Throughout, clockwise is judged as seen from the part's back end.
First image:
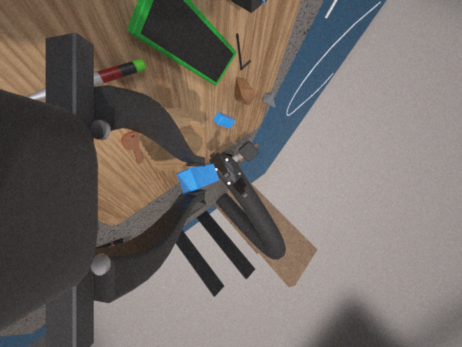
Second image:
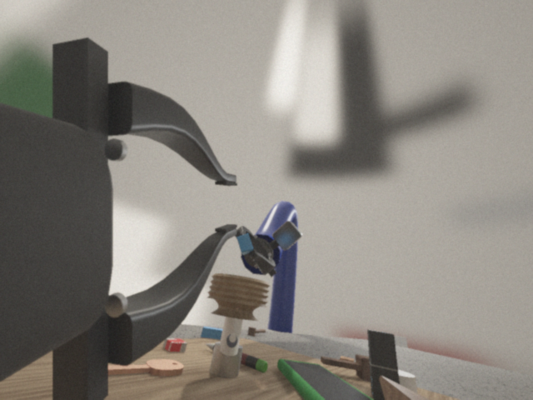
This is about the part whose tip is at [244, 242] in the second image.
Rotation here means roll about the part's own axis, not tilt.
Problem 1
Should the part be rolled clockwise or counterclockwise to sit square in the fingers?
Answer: Clockwise

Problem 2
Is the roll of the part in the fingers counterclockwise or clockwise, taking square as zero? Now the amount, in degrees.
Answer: Counterclockwise, 19°
